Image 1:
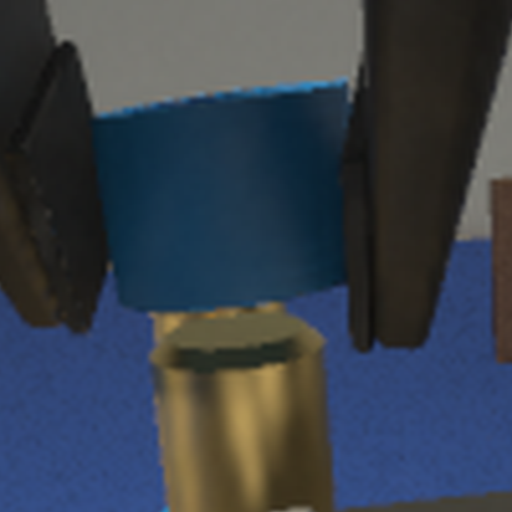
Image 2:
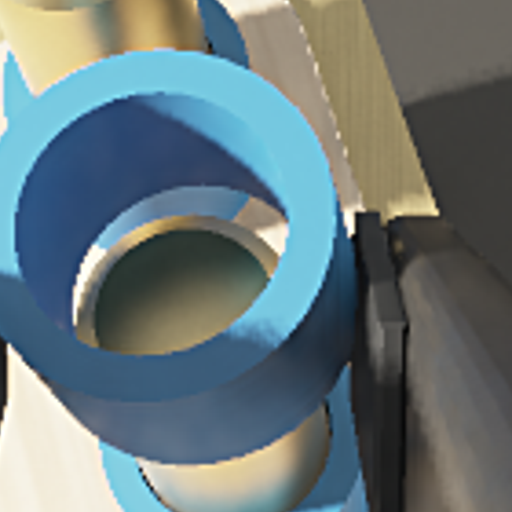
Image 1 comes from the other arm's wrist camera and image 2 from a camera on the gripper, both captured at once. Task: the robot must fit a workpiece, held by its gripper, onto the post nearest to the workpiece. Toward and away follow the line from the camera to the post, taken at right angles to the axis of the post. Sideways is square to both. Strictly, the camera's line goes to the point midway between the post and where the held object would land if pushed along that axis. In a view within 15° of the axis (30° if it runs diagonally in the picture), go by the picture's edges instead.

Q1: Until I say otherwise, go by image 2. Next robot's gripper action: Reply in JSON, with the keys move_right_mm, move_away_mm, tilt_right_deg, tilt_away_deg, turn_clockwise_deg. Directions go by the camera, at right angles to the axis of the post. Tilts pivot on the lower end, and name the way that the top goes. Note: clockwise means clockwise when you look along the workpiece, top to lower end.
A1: {"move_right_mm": -1.2, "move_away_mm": 1.2, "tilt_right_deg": 3, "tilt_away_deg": -1, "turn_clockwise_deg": 0}
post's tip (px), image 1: (235, 329)
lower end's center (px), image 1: (242, 281)
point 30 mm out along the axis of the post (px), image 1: (213, 66)
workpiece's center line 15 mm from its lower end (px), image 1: (225, 149)
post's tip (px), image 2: (185, 315)
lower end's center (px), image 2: (195, 302)
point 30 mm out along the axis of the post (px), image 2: (137, 197)
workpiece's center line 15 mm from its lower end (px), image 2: (163, 245)
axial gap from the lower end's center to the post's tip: 5.8 mm
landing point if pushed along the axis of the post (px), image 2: (202, 322)
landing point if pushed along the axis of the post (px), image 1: (247, 330)

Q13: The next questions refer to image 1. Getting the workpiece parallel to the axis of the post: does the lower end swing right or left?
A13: left
